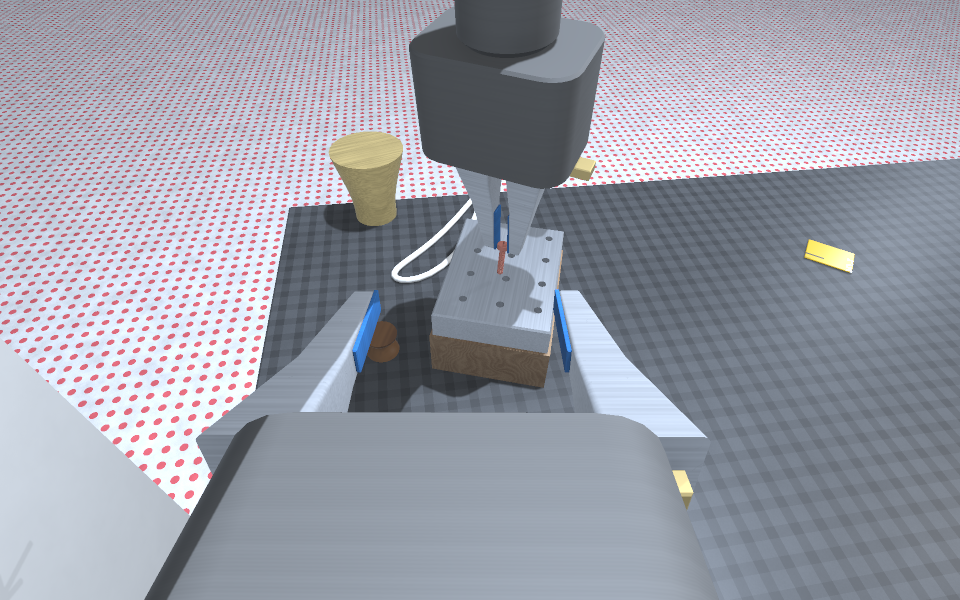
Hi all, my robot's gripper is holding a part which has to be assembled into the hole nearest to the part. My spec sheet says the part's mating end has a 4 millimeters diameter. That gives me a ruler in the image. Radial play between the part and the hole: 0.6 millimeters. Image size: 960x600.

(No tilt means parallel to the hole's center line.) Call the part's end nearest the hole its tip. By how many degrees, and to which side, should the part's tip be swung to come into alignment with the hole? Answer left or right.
3 degrees, right
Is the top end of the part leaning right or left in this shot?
Right.
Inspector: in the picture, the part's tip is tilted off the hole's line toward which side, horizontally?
Left
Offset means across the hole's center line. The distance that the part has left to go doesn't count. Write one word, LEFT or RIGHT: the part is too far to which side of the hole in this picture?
LEFT
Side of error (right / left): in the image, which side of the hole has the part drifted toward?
Left
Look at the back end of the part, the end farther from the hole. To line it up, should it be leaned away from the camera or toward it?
Toward it
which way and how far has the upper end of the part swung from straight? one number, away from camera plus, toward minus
+7°
